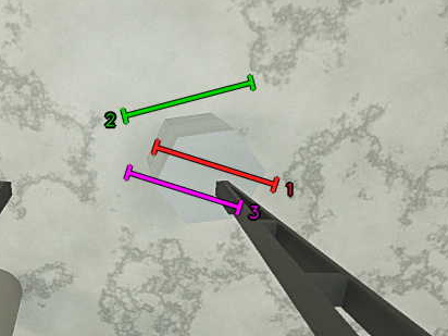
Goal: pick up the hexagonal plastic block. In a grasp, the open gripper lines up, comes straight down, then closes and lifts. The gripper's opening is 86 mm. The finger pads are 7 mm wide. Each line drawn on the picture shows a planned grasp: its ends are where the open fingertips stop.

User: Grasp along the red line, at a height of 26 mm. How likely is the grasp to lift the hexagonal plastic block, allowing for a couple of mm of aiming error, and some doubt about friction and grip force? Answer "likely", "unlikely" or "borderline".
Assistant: likely
